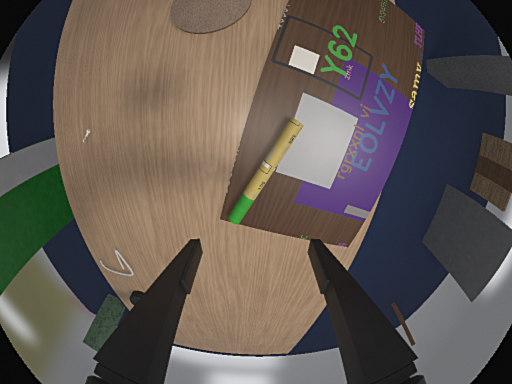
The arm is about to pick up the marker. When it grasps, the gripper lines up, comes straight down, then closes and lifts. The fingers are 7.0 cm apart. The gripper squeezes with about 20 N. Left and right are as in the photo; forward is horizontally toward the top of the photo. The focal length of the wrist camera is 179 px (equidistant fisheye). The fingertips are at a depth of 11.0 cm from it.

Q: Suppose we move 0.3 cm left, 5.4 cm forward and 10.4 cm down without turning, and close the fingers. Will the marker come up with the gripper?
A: No.

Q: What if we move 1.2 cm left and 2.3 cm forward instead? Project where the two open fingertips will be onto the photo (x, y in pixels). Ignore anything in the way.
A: (177, 215) and (295, 216)

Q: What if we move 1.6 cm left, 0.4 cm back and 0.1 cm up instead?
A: (180, 249) and (284, 252)

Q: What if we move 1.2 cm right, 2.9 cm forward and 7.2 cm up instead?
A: (168, 336) and (406, 312)

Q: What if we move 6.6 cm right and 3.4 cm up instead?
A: (315, 288) and (409, 266)
